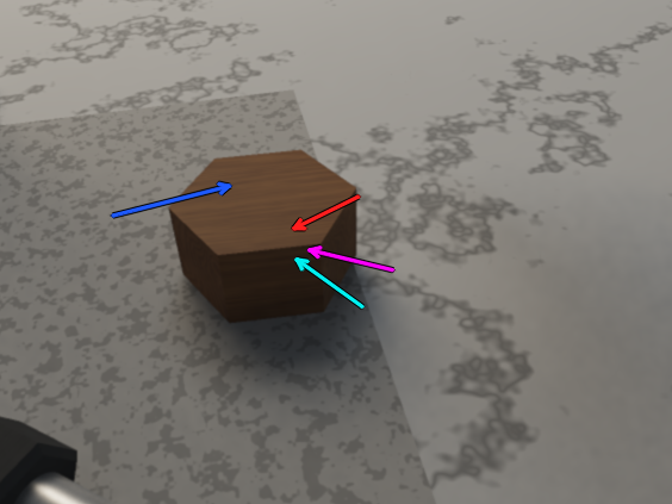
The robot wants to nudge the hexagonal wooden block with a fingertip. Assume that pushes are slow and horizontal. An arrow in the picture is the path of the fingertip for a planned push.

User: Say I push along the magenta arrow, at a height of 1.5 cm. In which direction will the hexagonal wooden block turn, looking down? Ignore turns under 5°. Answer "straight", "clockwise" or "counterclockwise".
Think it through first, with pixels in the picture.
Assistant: The push goes from [392, 270] to [309, 250].
In the picture, it goes mostly left.
The center of mass is at [267, 232]. Projected to the push's height, it's at [268, 240].
The push's line passes through the center of mass.
Pushing left, through the center of mass, slides it with almost no turn.
Answer: straight
